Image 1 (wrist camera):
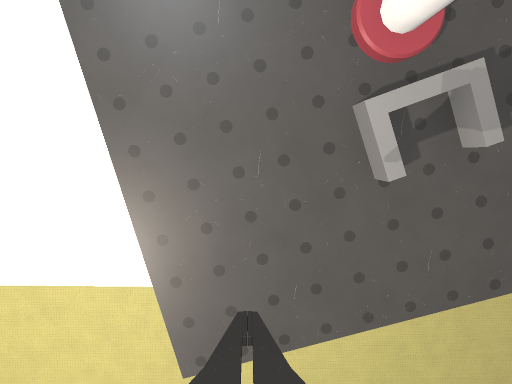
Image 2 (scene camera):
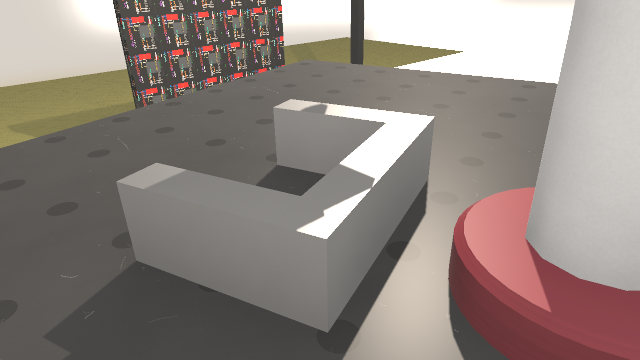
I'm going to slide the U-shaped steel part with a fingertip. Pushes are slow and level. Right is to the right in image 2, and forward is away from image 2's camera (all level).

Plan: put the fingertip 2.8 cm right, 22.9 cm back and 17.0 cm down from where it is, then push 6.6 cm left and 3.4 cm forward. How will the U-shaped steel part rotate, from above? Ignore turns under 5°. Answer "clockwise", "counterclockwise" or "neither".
counterclockwise
